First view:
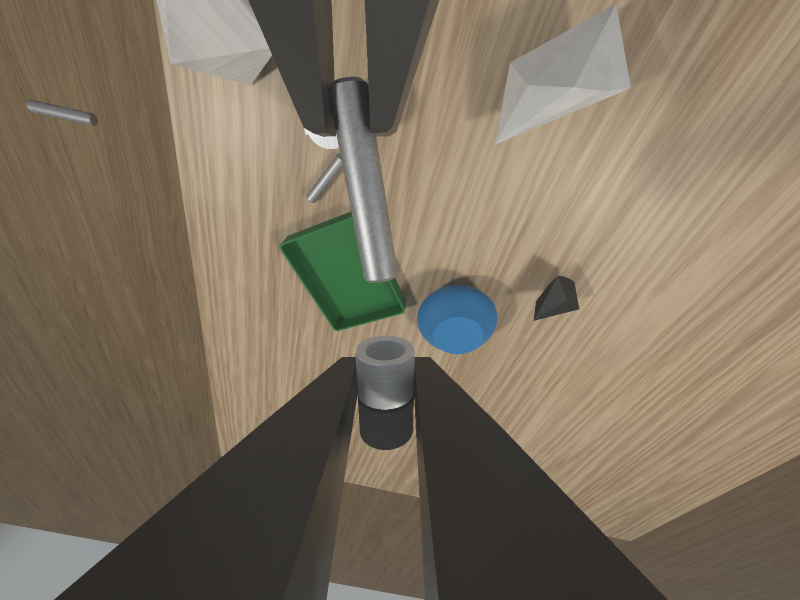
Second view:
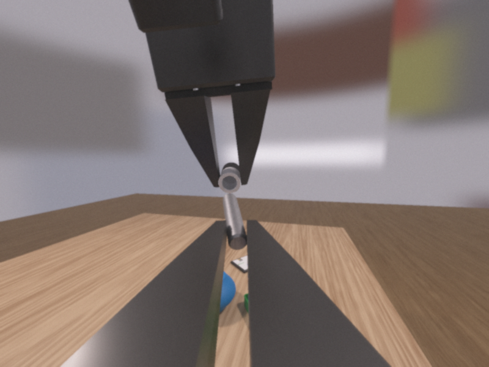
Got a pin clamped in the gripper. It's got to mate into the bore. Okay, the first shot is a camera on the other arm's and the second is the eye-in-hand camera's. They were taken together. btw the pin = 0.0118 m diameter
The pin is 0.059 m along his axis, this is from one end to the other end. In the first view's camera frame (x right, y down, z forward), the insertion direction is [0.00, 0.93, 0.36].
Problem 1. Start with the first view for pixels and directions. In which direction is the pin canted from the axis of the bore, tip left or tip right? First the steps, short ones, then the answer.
Tip at (381, 278)
50 mm back along its center line: (353, 118)
If it were straight, that would be at (378, 115)
The difference has a component of 24.9 px left
At about 3.41 px/mm, that's 24.9 / 3.41 = 7.3 mm
Its rear end leans asin(7.3 / 50) = 8° that way, so its tip points right
Answer: Right
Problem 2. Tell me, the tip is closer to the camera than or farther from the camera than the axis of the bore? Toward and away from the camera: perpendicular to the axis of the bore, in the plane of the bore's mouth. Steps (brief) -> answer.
The first view: tip at (381, 278), bore at (385, 348)
The second view: tip at (229, 199), bore at (229, 183)
Let g be the gap along the axis, d the offset away from the first view's camera, and s the offset to the right in the first view
s ≈ -0.8 mm
In the first view it looks 24.2 mm out along the axis: 0.87 g + 0.5 d = 24.2
In the second view it looks 13.3 mm out along the axis: 0.37 g + 0.88 d + 0.31 s = 13.3
Solving: g = 25.0 mm, d = 4.9 mm
Answer: Farther
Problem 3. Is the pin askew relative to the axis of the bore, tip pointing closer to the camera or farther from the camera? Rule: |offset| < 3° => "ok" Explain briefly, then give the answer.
If it were straight, the pin would be seen about 72° from end-on
It's seen about 74° from end-on
Its rear end leans 74 - 72 = 2° farther from the camera, so its tip points closer to the camera
Answer: ok
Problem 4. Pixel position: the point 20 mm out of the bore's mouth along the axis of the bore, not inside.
(384, 297)
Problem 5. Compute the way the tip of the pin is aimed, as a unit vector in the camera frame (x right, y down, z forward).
[0.15, 0.93, 0.34]
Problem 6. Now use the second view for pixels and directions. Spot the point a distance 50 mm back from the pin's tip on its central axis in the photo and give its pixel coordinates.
(236, 233)
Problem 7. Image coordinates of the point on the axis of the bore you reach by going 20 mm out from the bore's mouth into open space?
(228, 191)
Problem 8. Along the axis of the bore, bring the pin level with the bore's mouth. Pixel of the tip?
(231, 187)
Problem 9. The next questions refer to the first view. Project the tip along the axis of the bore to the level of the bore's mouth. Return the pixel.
(382, 342)
